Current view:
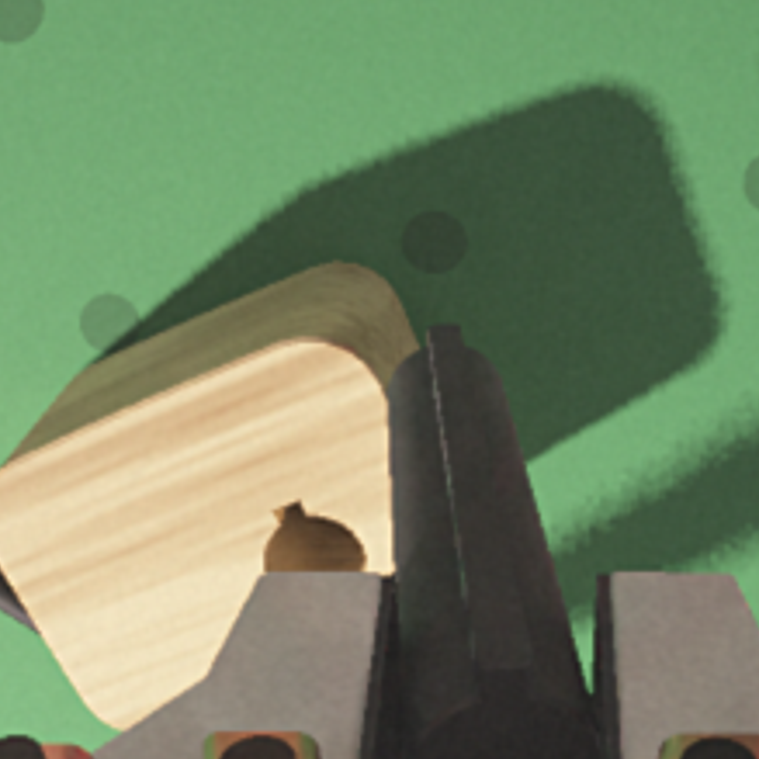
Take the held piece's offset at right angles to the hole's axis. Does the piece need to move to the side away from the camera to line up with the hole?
Yes
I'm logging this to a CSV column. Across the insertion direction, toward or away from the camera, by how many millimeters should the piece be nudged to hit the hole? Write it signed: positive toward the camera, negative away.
-29.3
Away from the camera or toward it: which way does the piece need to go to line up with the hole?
away
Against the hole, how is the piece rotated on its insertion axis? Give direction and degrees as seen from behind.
Clockwise 20°
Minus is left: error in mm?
12.5 mm
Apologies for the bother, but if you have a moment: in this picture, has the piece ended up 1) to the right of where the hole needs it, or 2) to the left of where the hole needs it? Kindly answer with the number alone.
1
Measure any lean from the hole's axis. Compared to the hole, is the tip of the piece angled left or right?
Left.
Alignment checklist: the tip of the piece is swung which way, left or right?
left
